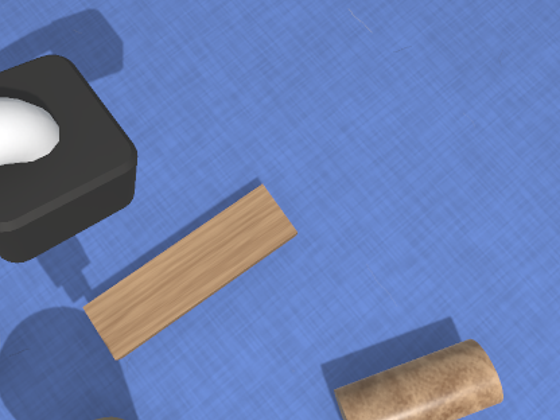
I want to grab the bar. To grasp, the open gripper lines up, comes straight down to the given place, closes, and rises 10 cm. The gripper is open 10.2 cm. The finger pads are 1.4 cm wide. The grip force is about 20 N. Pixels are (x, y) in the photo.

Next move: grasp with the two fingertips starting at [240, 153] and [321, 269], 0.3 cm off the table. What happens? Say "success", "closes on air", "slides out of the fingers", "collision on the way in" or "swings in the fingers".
success
